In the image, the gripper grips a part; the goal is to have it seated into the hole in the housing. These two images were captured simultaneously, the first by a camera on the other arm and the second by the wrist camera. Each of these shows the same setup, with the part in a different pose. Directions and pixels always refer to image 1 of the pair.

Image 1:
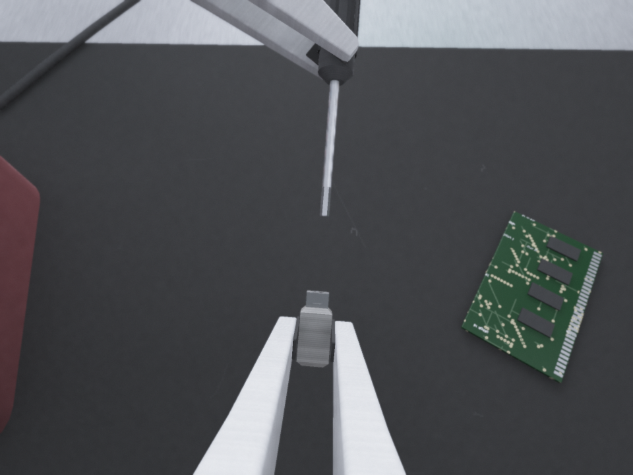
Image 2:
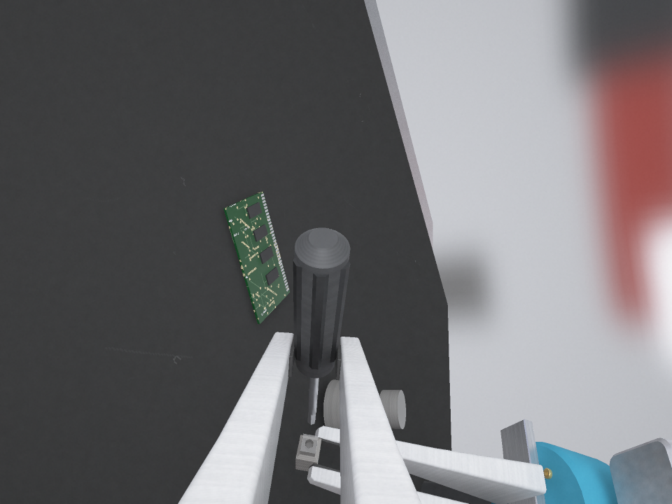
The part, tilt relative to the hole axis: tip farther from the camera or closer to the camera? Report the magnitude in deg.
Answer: closer, 0.2 degrees
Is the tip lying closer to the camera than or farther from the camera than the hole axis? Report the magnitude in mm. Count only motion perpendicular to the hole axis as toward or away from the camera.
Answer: closer, 0.2 mm
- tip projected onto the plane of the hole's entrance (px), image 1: (318, 292)

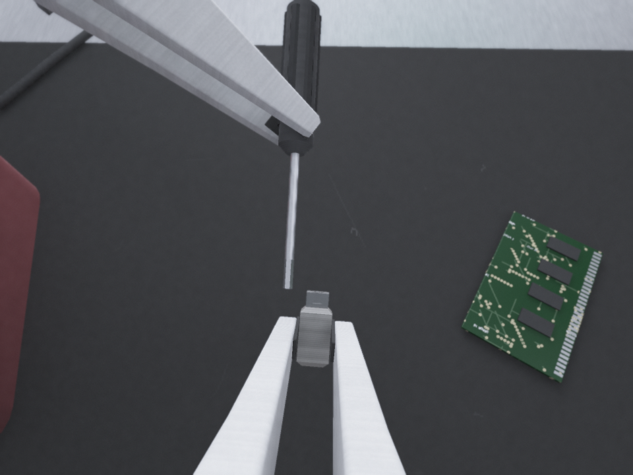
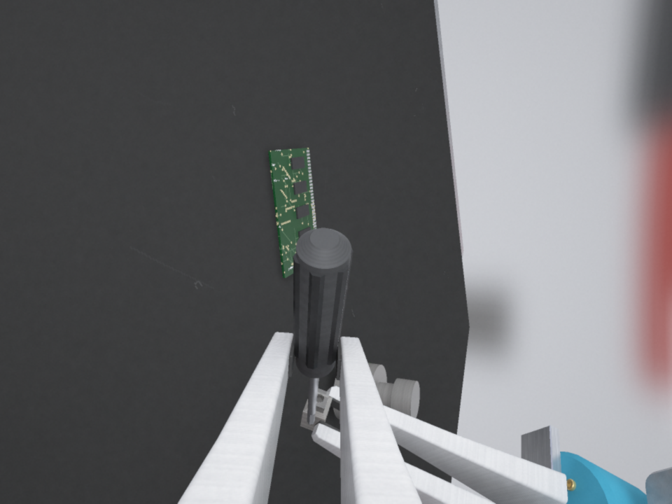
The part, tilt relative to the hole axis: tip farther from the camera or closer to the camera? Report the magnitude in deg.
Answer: closer, 3.1 degrees
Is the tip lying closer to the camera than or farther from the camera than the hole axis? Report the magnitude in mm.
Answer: farther, 0.5 mm
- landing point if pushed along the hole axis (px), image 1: (287, 289)

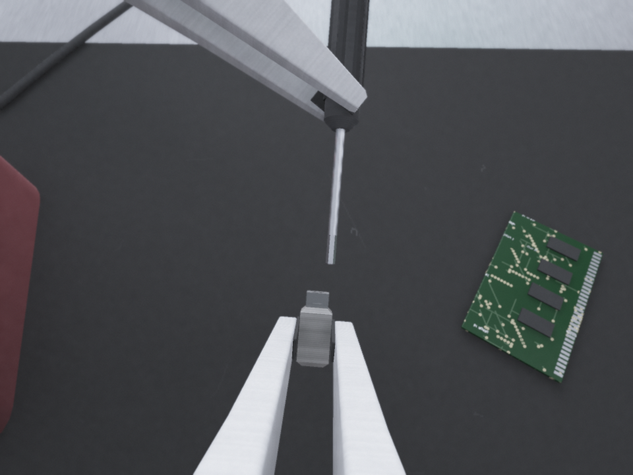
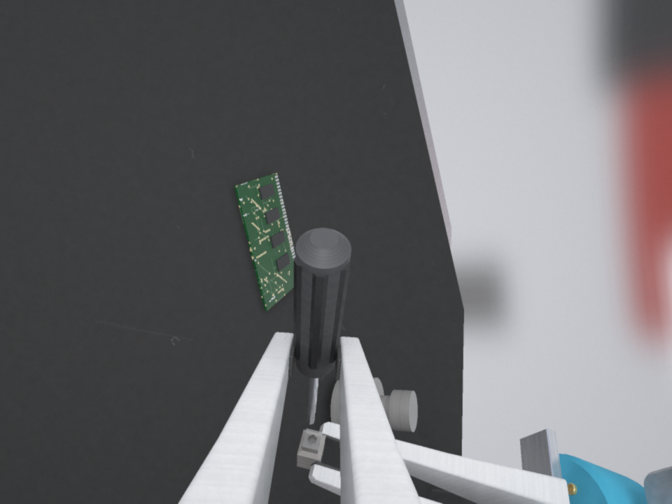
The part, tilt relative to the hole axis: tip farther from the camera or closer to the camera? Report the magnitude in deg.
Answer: 0.0 degrees
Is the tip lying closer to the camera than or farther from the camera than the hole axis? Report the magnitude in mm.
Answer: farther, 1.9 mm
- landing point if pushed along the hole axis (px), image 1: (328, 292)

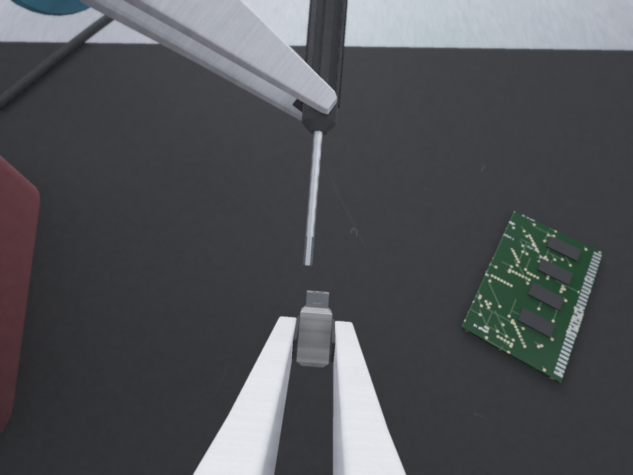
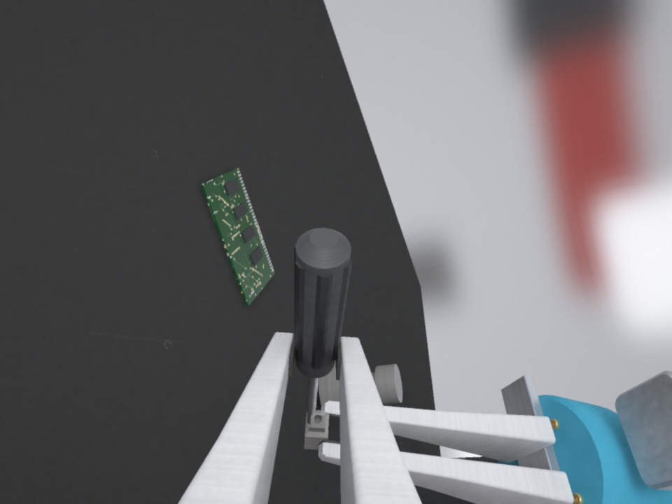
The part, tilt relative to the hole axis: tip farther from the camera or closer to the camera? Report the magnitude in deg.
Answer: 0.0 degrees
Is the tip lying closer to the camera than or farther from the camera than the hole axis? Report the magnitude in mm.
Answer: farther, 3.0 mm
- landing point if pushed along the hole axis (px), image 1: (305, 290)

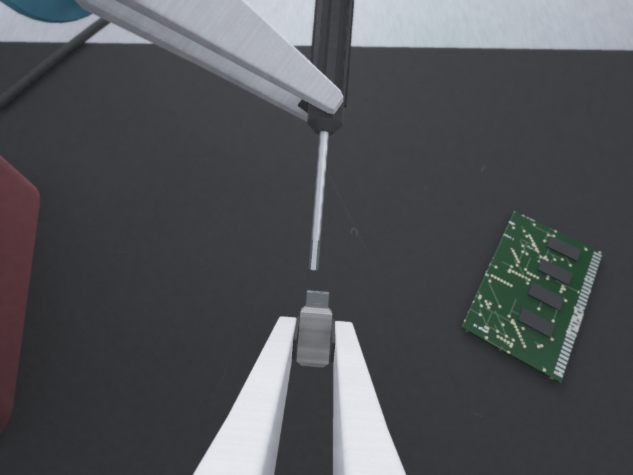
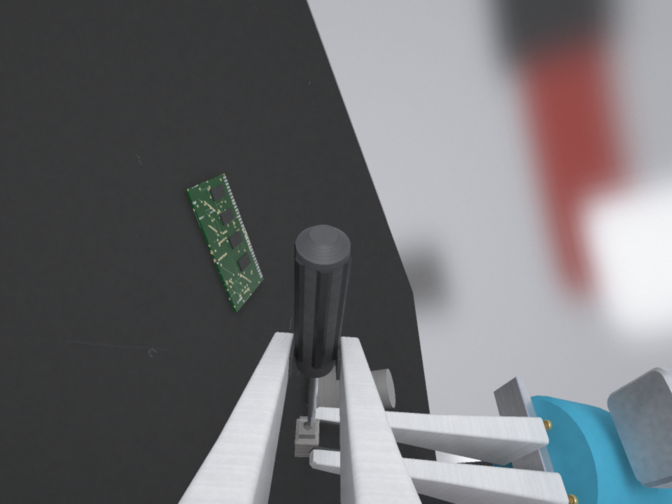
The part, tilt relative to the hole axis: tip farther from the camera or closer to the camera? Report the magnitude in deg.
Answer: closer, 0.1 degrees
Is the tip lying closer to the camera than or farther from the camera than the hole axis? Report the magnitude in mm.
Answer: closer, 1.1 mm
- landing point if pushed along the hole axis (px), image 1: (311, 291)
